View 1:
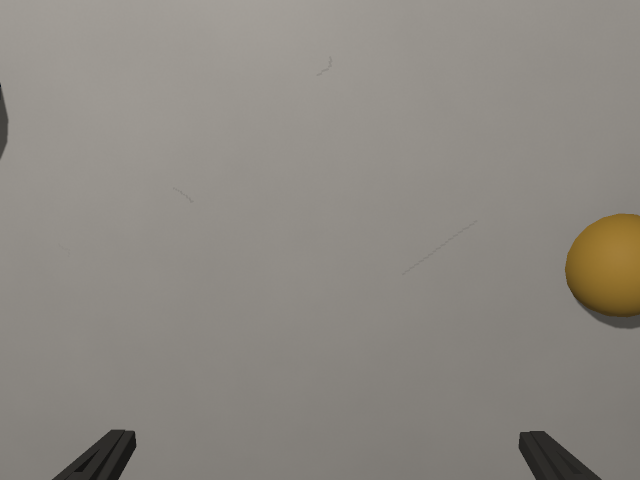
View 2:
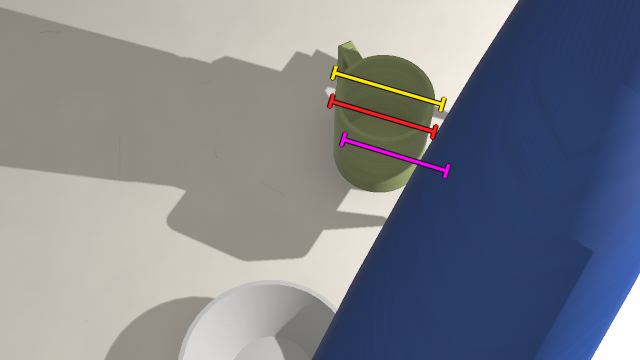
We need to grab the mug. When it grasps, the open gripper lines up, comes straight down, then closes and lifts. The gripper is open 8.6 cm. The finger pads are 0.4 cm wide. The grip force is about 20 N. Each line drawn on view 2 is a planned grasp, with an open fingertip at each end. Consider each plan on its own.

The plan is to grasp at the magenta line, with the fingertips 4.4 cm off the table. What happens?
A finger hits the mug on the way in.

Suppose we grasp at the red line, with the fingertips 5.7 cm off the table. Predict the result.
It's held firmly, and lifts cleanly.
